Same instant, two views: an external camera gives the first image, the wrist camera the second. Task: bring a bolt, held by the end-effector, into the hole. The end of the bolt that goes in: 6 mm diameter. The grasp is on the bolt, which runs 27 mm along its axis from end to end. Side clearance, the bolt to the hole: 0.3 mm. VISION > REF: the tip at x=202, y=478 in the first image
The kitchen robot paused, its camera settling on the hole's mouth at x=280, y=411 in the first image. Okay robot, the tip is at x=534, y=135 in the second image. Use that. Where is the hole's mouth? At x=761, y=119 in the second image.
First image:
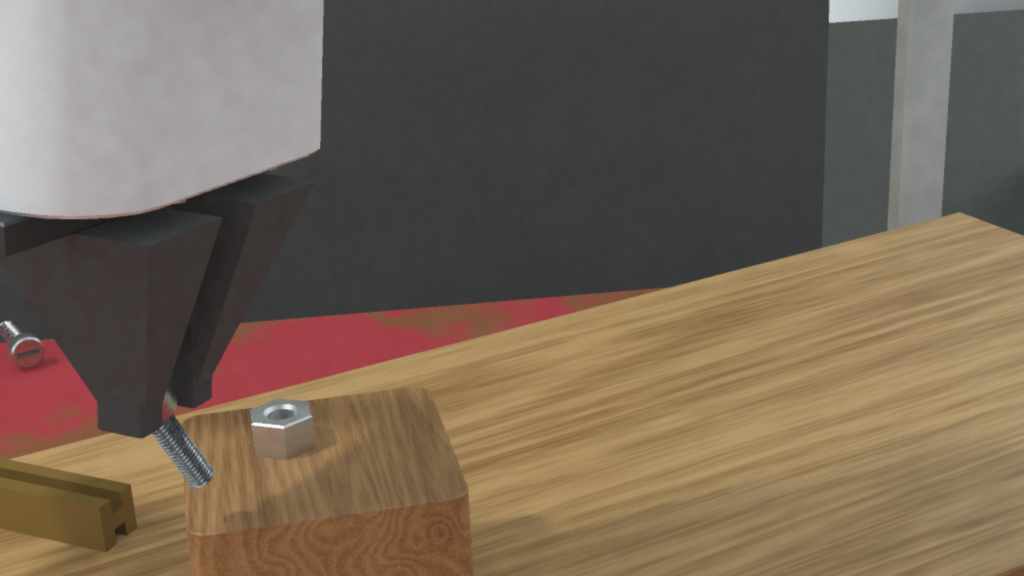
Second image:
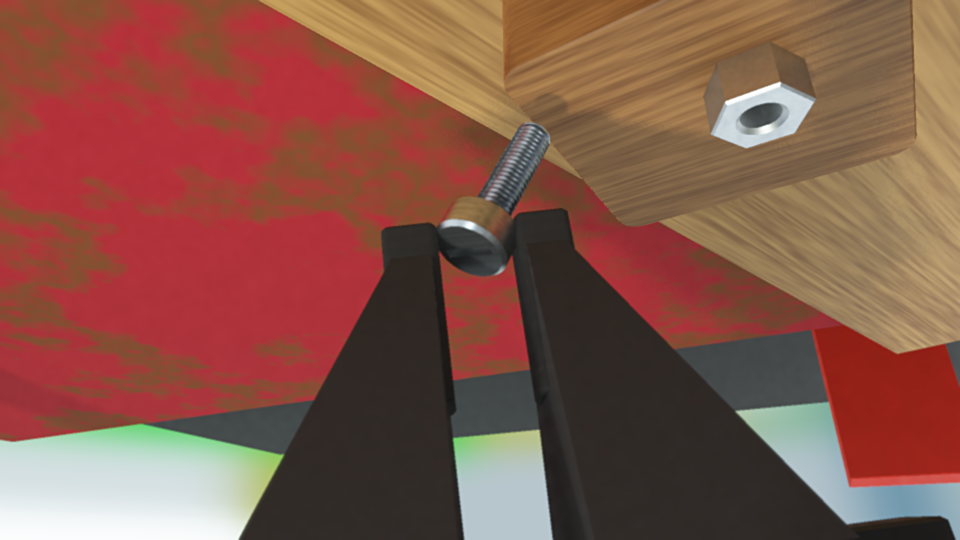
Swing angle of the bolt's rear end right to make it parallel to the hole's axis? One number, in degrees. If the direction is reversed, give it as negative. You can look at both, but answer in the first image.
22
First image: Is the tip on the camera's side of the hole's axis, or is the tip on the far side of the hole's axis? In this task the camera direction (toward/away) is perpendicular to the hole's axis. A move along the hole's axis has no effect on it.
camera's side
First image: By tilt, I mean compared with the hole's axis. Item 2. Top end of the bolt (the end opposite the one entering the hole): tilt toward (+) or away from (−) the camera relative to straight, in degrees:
14°
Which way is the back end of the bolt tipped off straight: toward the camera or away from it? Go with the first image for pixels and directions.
The back end is tipped toward the camera.
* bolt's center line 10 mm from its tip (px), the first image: x=180, y=447
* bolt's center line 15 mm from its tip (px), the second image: x=500, y=195
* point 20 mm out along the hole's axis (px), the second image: x=787, y=224
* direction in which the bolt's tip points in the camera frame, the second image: [0.40, -0.73, 0.55]
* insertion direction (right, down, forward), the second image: [0.01, -0.90, 0.43]
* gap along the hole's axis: 2.2 mm
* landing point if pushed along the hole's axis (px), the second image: x=533, y=125
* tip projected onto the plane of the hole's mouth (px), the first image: x=203, y=487
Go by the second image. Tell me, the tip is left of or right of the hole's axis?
left
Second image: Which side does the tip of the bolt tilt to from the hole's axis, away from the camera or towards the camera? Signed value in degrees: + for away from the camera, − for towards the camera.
19
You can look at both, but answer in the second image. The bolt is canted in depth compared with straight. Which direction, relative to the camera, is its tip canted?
Away from the camera
